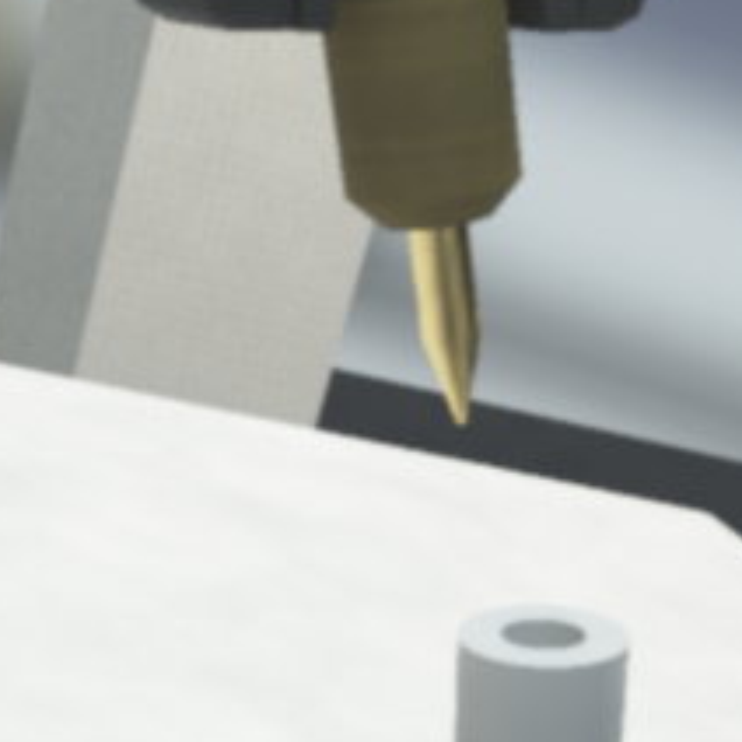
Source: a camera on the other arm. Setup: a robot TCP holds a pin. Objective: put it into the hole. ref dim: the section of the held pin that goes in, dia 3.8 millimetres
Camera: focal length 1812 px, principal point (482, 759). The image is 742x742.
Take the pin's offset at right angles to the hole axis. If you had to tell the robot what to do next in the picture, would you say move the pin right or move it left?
I'd say move it right.

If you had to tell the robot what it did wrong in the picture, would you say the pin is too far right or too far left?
I'd say it's too far left.

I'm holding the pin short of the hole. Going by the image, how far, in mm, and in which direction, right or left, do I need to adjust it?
5.8 mm, right

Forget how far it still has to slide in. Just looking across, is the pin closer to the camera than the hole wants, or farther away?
farther away

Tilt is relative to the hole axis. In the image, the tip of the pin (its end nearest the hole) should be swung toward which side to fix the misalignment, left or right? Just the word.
left

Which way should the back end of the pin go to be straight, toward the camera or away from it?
Away from the camera, by 2.9°.

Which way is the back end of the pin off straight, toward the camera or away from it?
Toward the camera, by 2.9°.
